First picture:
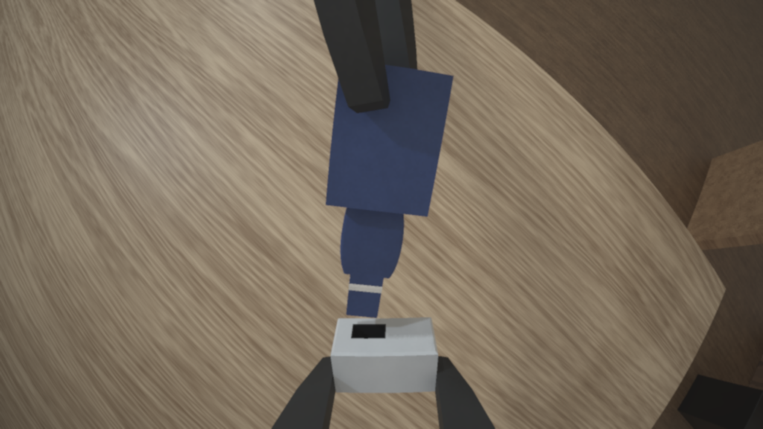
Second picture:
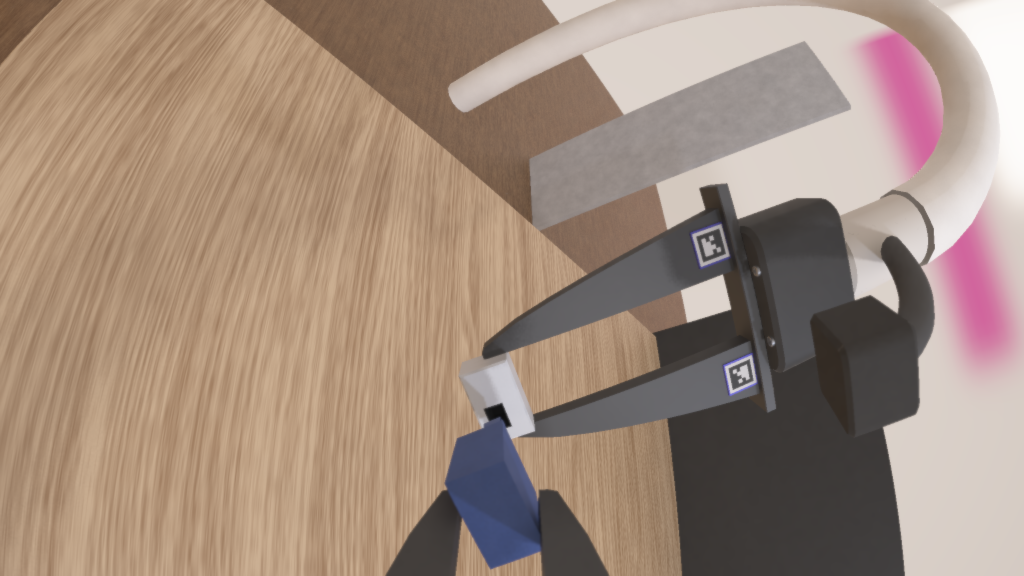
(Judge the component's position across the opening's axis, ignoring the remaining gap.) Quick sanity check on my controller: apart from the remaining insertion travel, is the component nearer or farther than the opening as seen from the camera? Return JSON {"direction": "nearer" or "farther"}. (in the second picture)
{"direction": "farther"}
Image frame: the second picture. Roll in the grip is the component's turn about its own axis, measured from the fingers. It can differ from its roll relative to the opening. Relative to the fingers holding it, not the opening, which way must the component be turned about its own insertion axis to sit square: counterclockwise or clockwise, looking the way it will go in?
Clockwise
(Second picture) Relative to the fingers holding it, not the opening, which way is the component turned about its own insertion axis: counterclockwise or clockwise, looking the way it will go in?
Counterclockwise
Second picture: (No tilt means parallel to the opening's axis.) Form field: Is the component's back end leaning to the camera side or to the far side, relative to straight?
The back end leans 10° to the camera side.
